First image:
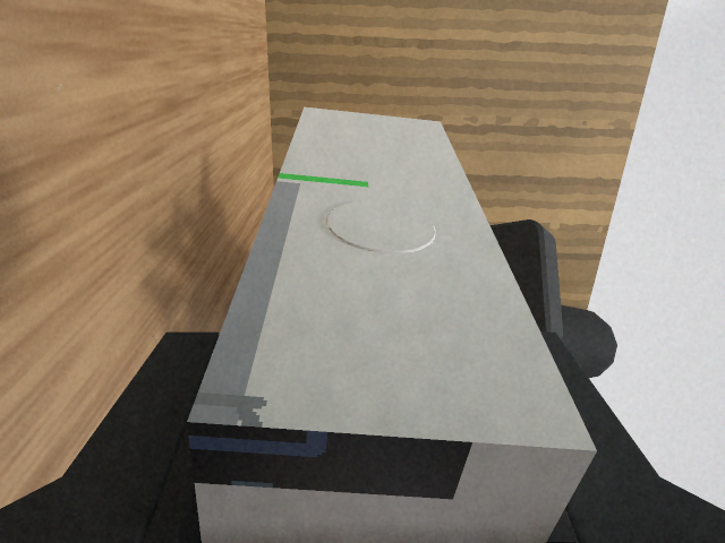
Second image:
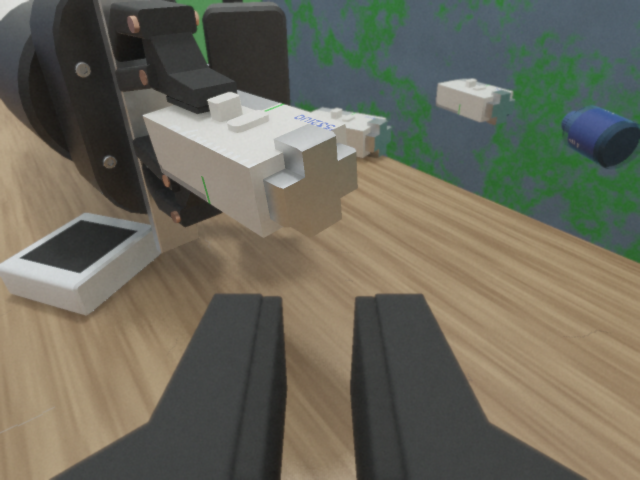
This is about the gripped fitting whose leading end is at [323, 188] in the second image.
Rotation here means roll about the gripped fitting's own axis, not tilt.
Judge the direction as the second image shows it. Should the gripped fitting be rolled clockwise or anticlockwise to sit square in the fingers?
clockwise
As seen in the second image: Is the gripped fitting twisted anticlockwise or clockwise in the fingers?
anticlockwise
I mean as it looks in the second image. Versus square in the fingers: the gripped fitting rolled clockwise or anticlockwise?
anticlockwise
